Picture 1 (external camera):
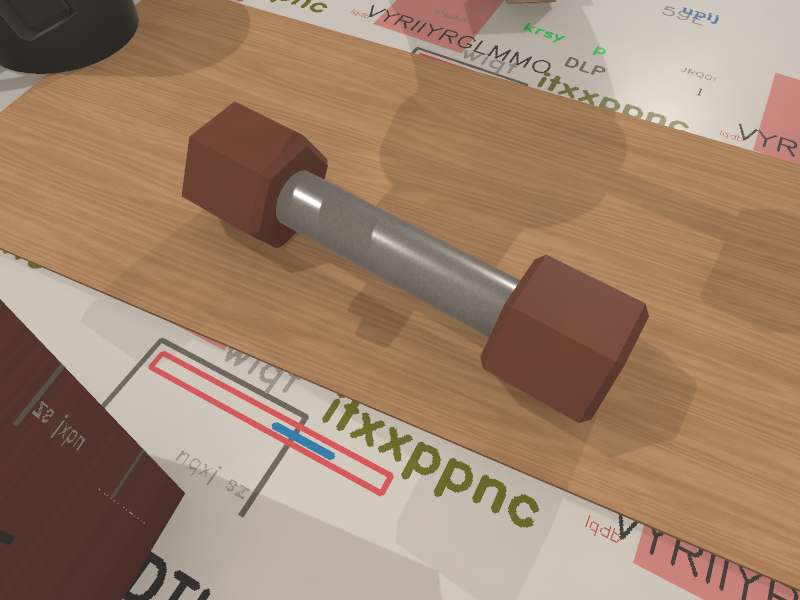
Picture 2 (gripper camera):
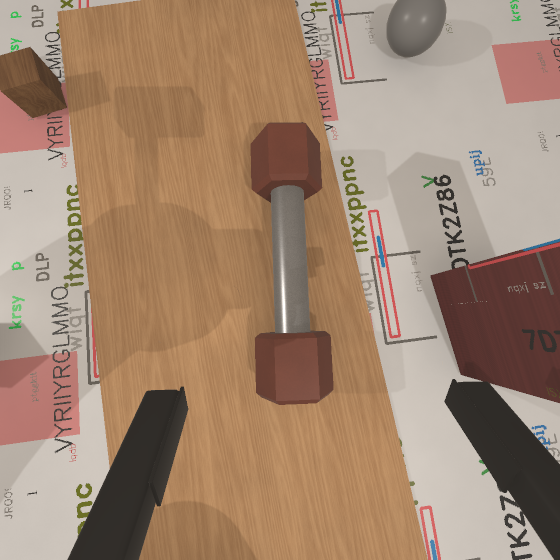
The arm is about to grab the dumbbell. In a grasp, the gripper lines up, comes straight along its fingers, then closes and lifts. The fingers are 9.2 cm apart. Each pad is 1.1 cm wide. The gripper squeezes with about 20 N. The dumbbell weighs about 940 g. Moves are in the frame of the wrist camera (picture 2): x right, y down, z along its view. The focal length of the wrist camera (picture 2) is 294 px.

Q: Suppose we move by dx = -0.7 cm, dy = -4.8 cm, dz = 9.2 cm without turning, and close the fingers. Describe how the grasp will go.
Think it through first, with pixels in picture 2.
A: Open fingertips: (220, 269) and (358, 267)
Their height above the table: 3.4 cm
Way in: clear.
The fingers overlap it by 0.5 cm from their tips.
They meet a corner or a slope.
That's too steep for friction to hold.
Answer: It slips out of the fingers as they lift.
